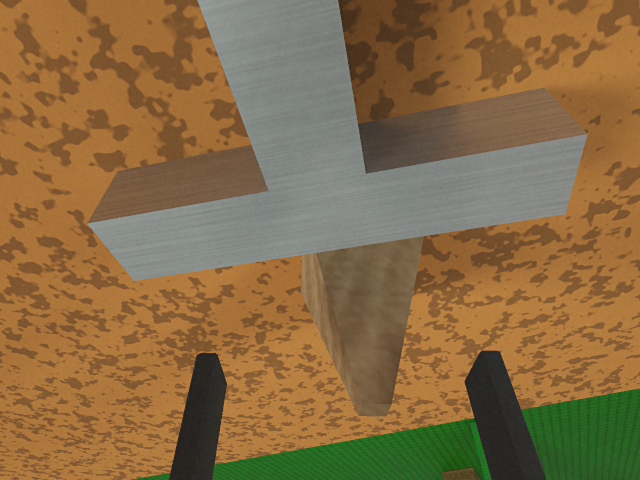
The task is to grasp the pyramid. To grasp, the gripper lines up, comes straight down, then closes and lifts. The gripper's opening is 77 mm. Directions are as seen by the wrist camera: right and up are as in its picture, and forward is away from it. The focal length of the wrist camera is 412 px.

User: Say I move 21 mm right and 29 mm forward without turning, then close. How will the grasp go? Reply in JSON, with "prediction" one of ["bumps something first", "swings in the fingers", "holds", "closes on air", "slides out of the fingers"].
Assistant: {"prediction": "holds"}
